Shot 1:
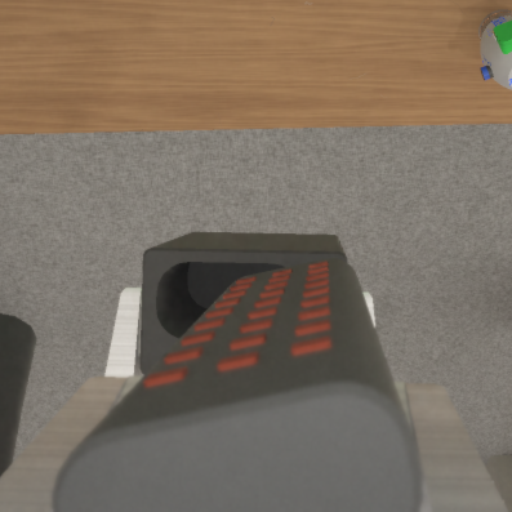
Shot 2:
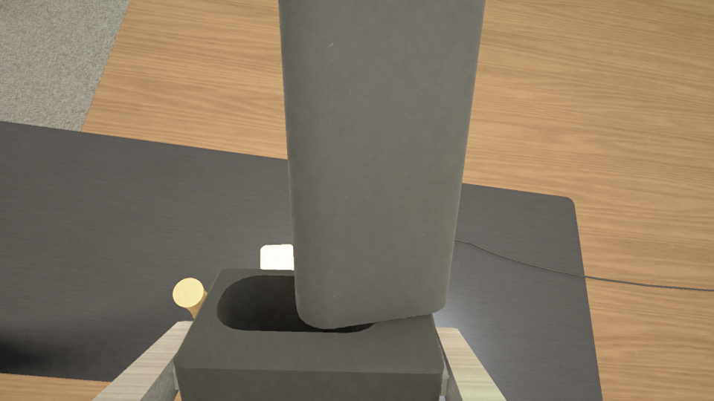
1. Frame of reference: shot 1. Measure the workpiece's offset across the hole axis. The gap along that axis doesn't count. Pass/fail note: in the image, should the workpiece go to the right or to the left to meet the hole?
To the left
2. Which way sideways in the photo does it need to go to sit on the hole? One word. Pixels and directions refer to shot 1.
left
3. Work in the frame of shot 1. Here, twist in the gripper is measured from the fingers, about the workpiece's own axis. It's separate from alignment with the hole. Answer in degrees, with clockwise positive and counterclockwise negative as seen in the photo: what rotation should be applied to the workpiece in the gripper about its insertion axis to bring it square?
+13.3°
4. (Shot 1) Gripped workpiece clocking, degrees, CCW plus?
+13.3°
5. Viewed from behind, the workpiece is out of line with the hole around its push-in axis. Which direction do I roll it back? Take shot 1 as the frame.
Clockwise
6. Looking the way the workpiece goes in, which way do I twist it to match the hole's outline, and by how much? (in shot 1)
Clockwise, 13.3°
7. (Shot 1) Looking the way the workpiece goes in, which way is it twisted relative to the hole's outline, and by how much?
Counterclockwise, 13.3°
